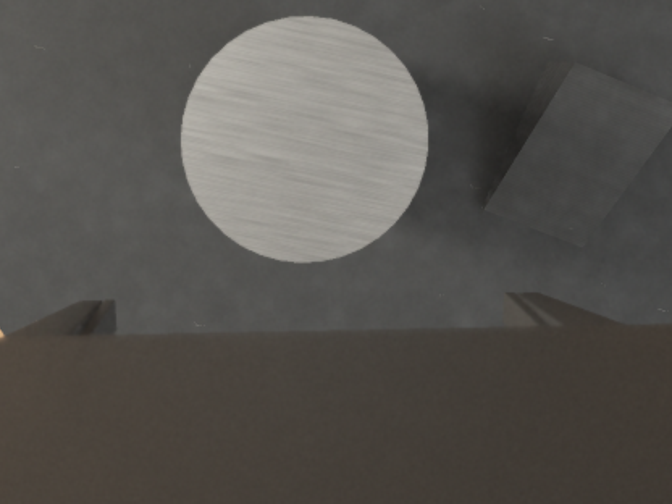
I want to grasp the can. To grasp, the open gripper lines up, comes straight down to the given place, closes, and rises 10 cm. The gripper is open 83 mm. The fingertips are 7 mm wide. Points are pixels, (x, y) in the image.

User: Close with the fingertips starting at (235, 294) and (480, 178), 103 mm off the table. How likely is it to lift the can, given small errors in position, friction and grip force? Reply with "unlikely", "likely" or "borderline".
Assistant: unlikely
